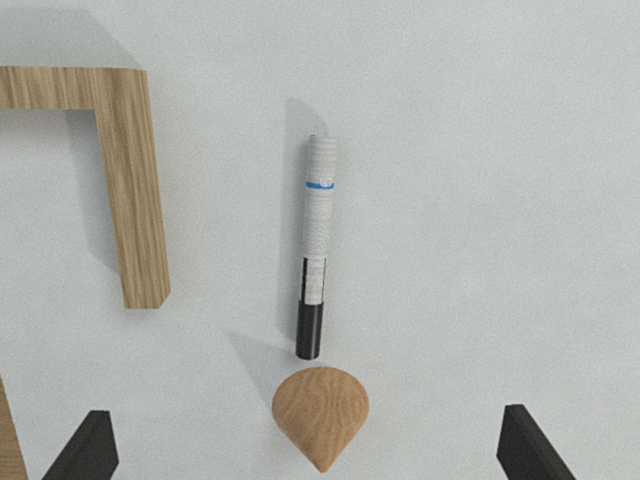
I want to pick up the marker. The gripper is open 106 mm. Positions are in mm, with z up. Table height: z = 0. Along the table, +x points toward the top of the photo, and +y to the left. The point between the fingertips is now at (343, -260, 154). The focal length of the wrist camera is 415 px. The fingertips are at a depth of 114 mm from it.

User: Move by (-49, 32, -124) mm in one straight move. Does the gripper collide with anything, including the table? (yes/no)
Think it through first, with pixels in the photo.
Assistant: Path of the gripper's tip: (309, 433) to (256, 342)
Height above the table: 154 mm to 30 mm
Nothing is in the way.
Answer: no

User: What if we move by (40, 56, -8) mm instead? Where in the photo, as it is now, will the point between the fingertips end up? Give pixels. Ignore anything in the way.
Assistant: (93, 292)

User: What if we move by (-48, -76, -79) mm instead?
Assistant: (462, 386)

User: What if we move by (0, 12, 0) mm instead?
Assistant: (265, 434)
